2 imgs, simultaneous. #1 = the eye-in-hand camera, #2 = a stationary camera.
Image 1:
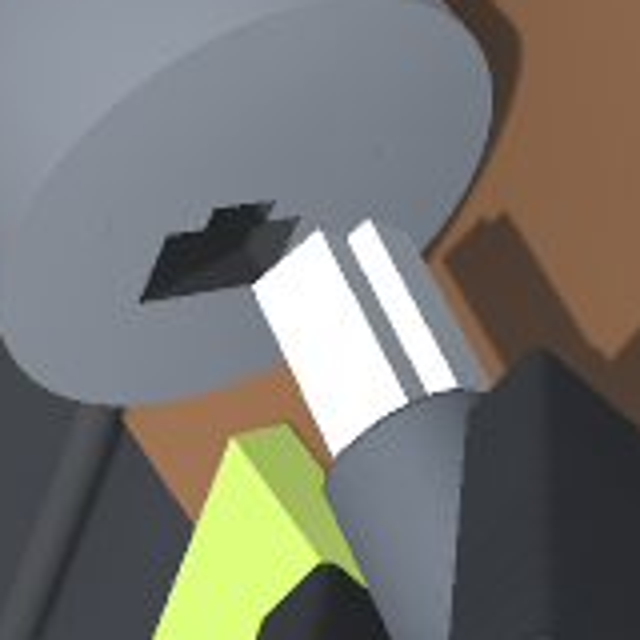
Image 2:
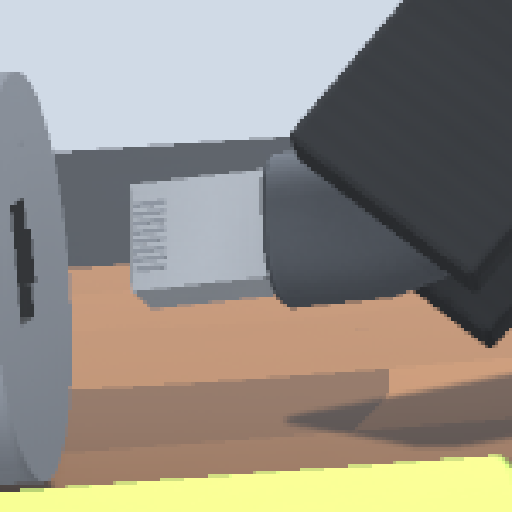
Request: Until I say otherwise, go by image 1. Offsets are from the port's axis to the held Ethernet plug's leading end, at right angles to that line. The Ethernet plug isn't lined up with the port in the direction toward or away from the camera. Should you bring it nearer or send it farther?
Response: Farther
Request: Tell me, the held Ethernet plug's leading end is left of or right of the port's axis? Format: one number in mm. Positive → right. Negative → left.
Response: +6.4
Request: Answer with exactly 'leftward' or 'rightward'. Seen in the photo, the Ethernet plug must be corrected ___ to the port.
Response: leftward
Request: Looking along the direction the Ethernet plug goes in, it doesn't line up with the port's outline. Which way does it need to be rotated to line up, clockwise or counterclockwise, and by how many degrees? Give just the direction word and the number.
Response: counterclockwise 24.3
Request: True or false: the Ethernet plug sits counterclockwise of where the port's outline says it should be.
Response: False.
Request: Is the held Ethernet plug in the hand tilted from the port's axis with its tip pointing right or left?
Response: right
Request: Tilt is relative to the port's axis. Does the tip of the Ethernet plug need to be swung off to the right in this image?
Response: No.
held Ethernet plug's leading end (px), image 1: x=332, y=269
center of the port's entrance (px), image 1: x=220, y=259
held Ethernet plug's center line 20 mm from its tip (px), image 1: x=454, y=506
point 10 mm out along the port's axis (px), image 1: x=282, y=351
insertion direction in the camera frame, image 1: [-0.56, -0.63, 0.53]
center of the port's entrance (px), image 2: x=22, y=261
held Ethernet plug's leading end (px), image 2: x=138, y=247
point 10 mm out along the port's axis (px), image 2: x=119, y=255
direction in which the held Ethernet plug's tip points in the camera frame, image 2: [-0.96, 0.09, 0.25]
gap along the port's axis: 10.6 mm
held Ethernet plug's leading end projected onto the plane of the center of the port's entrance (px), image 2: x=38, y=254
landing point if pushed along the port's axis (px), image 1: x=262, y=171
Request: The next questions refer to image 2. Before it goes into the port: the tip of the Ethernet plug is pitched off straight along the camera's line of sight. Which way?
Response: Away from the lens
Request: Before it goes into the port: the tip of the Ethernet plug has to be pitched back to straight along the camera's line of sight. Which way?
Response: Toward the lens
